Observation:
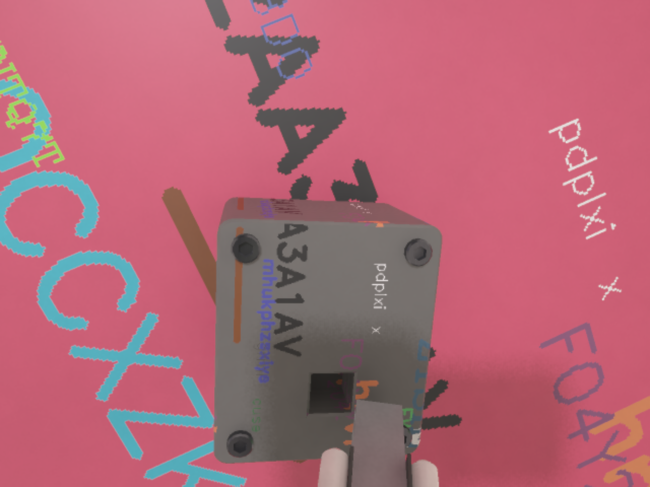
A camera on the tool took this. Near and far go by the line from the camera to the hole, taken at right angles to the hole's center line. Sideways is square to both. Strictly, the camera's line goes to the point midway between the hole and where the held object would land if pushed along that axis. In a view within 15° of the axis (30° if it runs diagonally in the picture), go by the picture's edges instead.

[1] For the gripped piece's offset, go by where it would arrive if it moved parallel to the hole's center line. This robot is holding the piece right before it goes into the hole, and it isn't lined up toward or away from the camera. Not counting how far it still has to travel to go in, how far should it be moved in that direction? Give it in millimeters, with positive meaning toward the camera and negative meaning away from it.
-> +5.5 mm

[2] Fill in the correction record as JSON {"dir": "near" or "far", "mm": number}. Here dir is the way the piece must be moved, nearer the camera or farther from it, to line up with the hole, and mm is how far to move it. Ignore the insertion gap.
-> {"dir": "near", "mm": 5.5}

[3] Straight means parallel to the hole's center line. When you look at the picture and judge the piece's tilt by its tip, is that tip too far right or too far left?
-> The tip is too far right.

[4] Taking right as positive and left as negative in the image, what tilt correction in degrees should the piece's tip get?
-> -18°

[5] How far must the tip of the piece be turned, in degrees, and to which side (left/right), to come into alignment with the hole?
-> 18 degrees, left

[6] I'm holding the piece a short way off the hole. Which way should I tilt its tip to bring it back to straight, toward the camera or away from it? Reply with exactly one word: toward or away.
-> away

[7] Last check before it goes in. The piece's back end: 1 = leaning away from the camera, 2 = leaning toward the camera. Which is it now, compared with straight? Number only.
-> 1

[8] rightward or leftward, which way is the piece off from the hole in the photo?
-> rightward

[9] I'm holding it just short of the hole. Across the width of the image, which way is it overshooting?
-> To the right.
